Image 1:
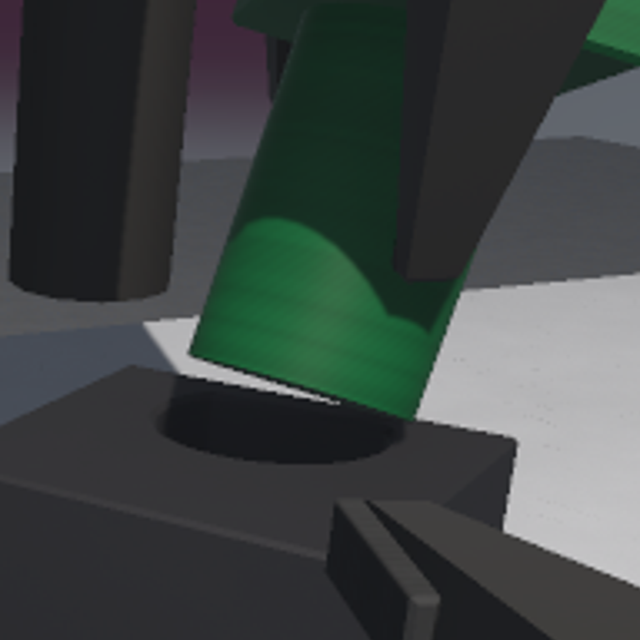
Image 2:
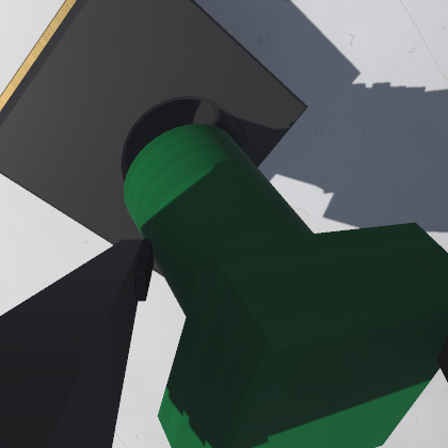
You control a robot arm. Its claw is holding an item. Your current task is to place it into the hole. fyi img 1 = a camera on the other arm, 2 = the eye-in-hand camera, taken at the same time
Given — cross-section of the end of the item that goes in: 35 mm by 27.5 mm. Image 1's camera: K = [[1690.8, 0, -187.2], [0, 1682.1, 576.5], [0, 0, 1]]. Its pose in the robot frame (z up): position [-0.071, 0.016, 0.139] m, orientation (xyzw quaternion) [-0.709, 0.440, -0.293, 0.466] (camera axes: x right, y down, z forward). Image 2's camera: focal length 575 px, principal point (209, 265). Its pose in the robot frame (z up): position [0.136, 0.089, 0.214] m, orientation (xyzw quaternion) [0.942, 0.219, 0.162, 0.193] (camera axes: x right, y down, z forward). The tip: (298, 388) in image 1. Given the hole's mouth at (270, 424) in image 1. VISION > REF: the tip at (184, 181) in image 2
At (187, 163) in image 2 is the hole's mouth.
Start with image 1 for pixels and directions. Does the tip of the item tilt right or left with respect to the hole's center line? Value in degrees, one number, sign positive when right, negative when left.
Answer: -12
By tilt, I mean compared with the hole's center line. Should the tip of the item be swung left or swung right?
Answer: It should be swung right.
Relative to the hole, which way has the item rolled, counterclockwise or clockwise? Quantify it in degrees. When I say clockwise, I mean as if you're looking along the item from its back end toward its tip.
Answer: counterclockwise, 32°
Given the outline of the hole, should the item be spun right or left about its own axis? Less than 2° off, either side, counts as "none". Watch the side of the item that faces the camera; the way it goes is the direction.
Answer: left
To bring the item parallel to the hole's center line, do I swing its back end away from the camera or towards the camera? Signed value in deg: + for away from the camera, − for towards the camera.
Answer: -18
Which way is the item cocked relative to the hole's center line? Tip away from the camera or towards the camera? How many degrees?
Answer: towards, 18°
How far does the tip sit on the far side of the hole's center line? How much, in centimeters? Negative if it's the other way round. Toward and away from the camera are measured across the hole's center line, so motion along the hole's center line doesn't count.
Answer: -0.10
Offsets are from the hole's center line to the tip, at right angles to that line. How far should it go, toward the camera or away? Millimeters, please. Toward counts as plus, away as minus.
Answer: -1.0 mm
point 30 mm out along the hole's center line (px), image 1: (292, 231)
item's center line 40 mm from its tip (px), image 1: (389, 130)
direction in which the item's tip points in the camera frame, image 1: [-0.29, 0.94, 0.15]
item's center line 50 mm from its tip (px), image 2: (273, 309)
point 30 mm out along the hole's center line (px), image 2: (211, 199)
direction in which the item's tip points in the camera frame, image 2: [-0.41, -0.65, 0.64]
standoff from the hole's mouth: 0.65 cm
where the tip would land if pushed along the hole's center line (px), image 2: (180, 174)
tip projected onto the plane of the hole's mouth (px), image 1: (293, 428)
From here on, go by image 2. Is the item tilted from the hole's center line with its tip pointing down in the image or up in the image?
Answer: up
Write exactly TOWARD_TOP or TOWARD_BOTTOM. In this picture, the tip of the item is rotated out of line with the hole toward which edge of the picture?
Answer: TOWARD_TOP
